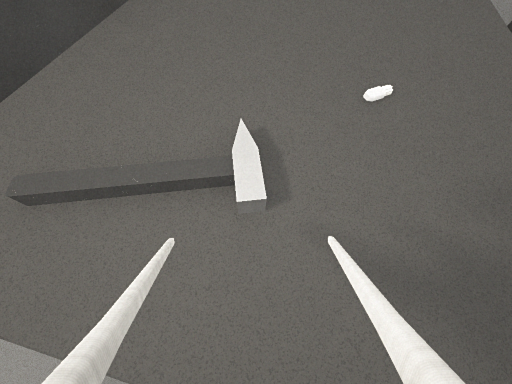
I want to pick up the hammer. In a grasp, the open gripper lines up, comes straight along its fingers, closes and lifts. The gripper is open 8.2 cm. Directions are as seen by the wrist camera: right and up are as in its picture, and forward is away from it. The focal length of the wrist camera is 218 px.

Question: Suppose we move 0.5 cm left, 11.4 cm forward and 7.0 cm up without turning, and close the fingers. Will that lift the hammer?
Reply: Yes

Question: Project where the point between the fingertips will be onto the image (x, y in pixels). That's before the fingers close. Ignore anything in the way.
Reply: (249, 149)

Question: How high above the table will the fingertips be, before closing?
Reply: 2.0 cm

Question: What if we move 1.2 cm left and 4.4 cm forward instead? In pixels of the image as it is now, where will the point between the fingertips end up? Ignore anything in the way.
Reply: (236, 226)

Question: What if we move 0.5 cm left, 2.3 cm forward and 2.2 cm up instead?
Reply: (244, 197)

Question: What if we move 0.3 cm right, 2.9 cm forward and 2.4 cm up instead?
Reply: (256, 193)

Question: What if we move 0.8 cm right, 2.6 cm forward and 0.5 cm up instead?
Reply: (264, 223)
